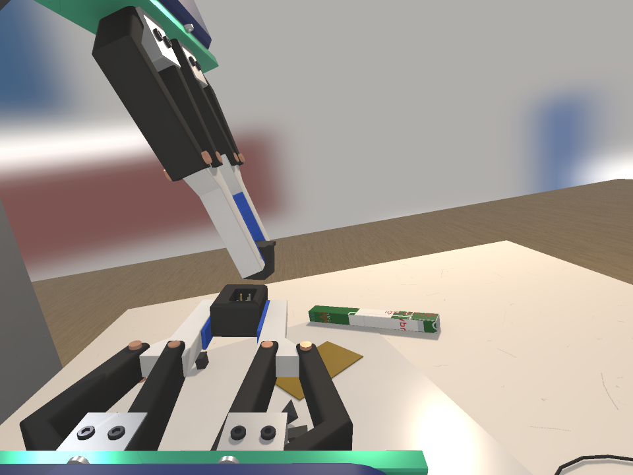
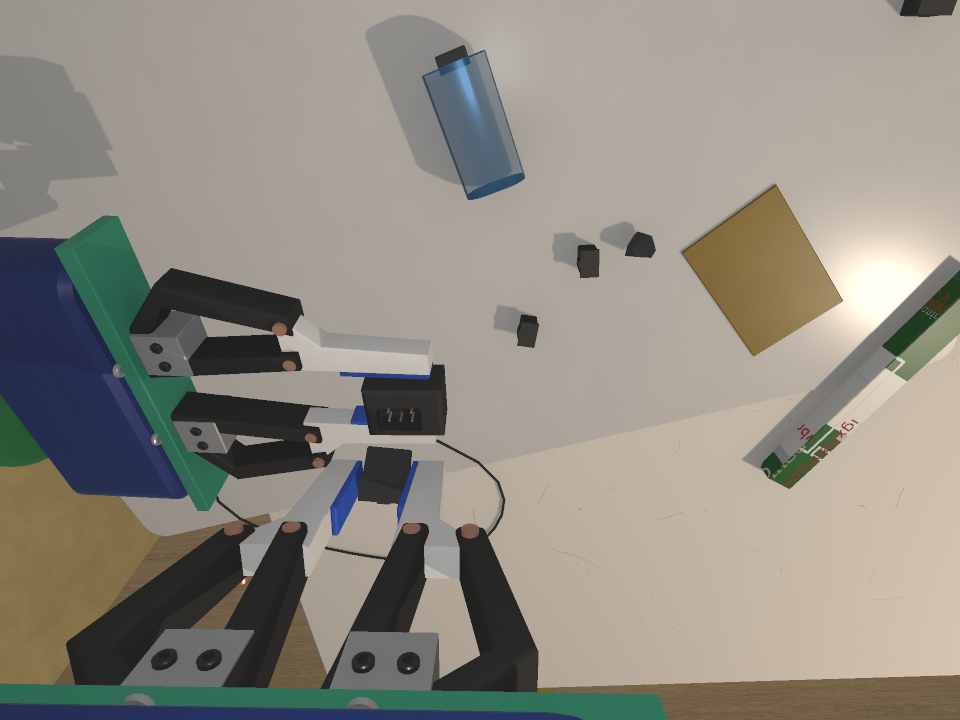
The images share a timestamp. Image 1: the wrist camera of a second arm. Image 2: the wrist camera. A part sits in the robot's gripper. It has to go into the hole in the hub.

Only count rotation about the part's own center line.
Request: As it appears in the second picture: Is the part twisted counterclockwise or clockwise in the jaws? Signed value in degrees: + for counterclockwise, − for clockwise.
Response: -11

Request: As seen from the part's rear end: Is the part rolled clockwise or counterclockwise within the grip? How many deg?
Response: Clockwise, 11°

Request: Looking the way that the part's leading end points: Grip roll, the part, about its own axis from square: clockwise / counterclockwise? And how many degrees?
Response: Clockwise, 11°

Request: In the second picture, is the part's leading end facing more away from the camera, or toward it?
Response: Away

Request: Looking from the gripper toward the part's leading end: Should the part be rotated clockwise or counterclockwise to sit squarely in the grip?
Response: Counterclockwise
